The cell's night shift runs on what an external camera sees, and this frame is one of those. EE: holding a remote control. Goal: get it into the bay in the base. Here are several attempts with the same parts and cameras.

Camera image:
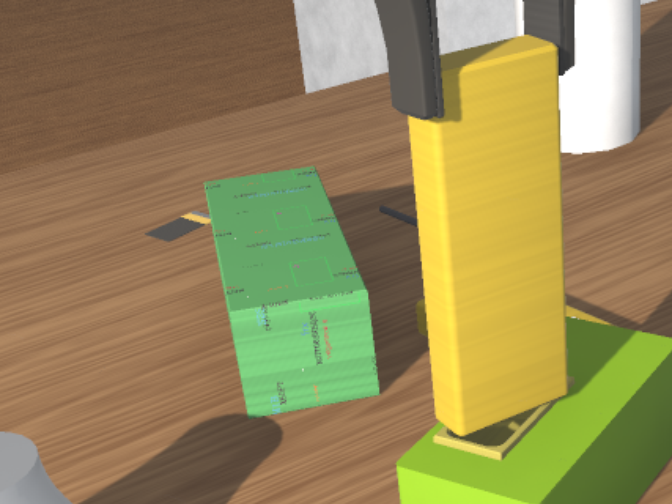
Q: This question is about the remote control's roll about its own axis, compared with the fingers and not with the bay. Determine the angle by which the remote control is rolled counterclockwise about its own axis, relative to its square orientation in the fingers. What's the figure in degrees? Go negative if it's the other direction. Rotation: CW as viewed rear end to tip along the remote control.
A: -10

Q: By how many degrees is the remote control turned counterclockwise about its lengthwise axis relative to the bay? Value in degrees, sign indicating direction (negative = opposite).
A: -27

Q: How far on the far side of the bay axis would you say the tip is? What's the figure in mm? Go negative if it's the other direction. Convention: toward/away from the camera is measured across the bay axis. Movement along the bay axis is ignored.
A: -2.2

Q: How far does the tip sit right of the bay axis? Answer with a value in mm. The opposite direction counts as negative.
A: -1.2

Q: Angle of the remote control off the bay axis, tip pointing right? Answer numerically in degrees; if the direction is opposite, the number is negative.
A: 0

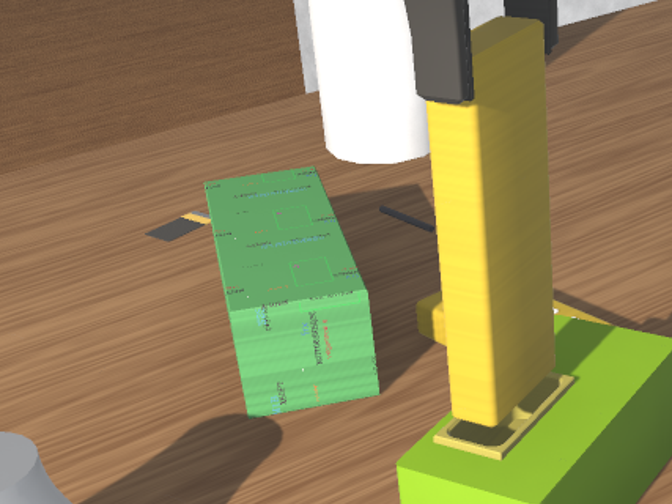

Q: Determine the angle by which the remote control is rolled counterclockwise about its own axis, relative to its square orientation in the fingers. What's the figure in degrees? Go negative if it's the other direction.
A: 0

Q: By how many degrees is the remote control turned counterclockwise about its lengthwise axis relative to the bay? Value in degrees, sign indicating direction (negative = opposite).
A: 0

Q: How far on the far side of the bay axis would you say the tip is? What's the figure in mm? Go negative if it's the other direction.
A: 0.0

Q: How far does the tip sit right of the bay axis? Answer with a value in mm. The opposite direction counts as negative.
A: 0.0

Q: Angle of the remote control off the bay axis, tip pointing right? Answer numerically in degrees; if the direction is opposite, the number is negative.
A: 0

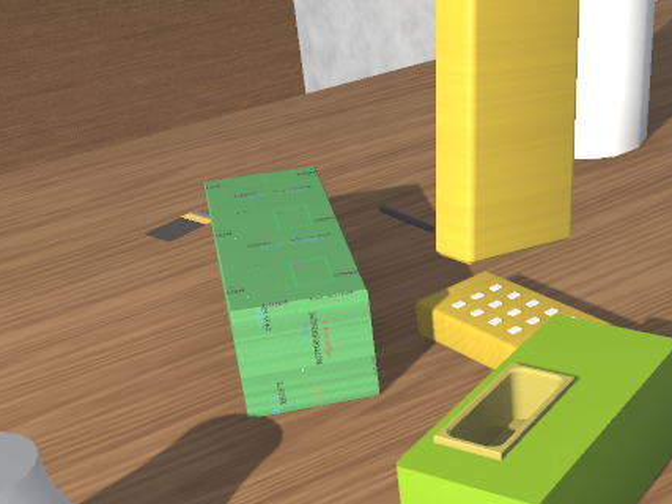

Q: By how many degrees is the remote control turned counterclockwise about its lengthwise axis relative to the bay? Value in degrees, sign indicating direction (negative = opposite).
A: -18

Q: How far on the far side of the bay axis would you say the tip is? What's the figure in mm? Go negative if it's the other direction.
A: -1.6

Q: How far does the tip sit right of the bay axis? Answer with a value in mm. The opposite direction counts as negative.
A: 2.5

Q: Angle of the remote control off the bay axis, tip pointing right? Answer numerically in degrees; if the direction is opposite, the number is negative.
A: -4

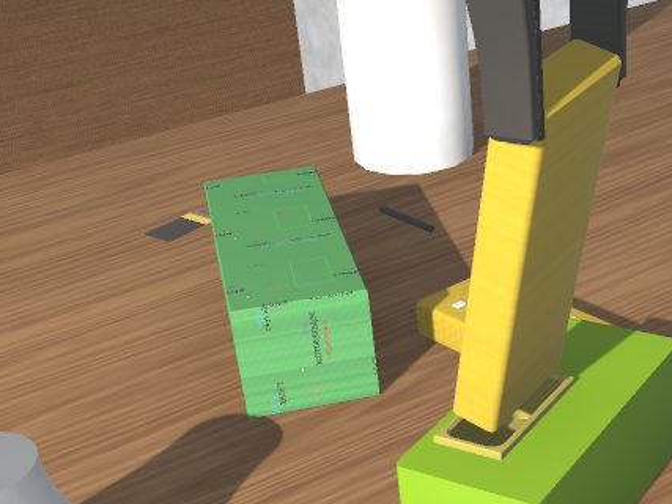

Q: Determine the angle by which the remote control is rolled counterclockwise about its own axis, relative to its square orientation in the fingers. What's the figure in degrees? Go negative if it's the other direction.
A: -2

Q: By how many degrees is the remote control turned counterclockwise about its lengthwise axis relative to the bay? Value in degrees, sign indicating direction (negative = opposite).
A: -3

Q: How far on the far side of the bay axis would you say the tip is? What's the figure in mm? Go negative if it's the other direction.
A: 4.1

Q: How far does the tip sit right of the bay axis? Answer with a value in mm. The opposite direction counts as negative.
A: 0.6

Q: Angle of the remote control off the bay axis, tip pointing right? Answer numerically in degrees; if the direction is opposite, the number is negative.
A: -10

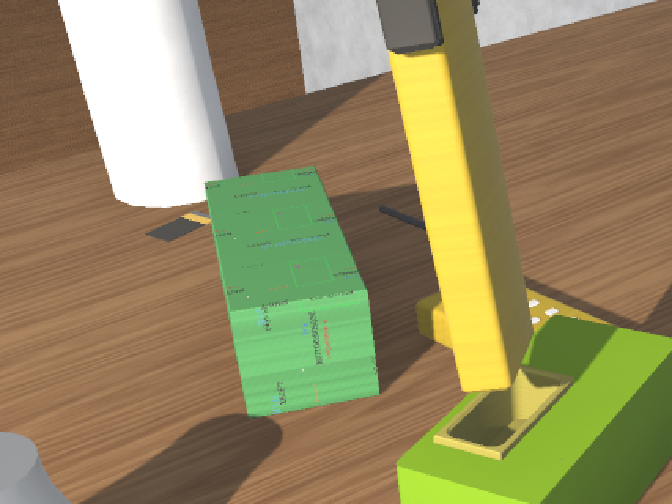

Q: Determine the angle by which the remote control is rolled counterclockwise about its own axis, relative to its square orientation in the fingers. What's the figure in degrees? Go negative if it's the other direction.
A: 0

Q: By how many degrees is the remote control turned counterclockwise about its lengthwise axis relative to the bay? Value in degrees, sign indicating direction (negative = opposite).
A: 19

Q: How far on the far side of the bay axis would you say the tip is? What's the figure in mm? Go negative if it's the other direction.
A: 0.3

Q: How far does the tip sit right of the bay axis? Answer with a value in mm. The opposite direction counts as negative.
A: -1.3

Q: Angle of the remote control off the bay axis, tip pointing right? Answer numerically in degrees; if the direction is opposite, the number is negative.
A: 7

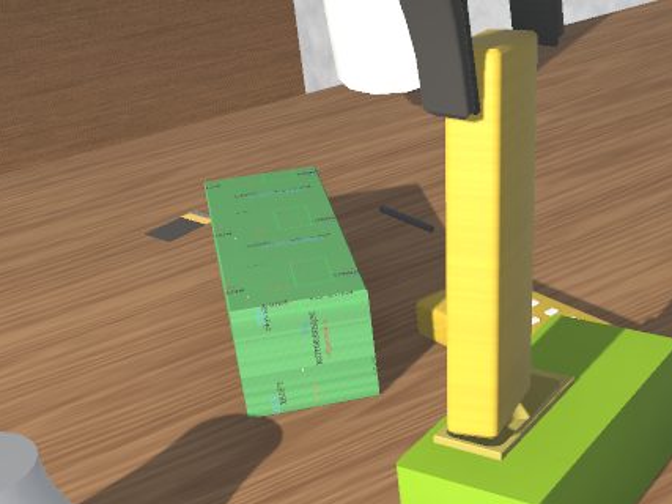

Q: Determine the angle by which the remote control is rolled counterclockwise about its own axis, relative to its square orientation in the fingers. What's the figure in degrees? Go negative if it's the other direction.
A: 14

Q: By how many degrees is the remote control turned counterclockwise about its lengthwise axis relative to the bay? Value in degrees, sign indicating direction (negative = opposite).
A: 14

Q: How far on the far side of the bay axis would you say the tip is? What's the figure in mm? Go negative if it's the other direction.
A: -8.0

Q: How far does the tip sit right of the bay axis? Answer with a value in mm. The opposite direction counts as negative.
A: -5.4

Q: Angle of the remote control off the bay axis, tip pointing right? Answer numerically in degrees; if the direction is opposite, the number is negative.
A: -4

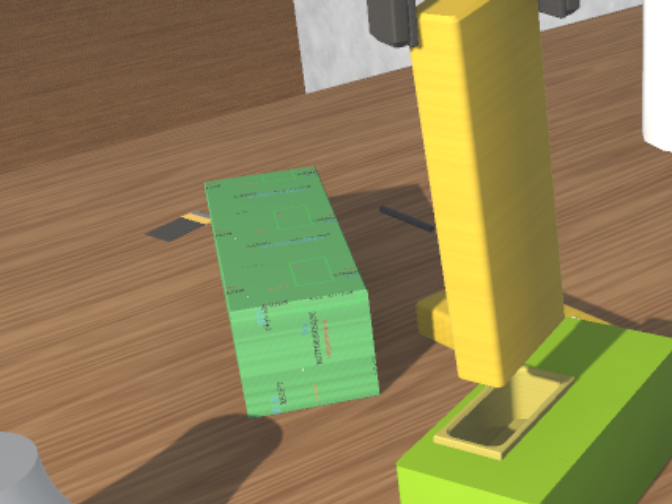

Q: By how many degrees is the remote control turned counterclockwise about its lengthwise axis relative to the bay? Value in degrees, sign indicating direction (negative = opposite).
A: -1

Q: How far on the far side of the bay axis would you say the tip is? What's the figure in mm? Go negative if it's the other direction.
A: -2.2

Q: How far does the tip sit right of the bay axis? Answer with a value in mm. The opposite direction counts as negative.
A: 3.4

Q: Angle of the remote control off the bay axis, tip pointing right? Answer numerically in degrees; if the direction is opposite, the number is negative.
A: 3

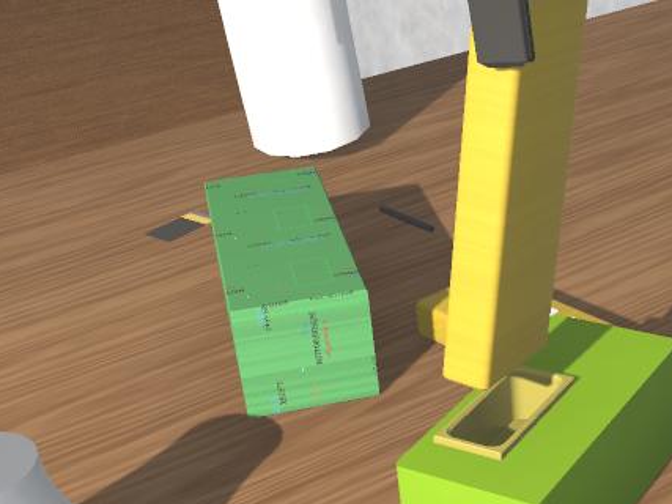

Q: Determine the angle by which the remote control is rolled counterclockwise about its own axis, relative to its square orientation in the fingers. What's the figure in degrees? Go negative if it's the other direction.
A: -11

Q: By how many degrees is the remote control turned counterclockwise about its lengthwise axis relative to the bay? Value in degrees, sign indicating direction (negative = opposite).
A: 0

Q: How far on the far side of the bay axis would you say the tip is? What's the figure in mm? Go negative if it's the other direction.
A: 2.7

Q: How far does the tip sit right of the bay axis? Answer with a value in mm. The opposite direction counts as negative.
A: -2.6

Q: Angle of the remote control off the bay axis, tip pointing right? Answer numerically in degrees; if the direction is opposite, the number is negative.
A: -8
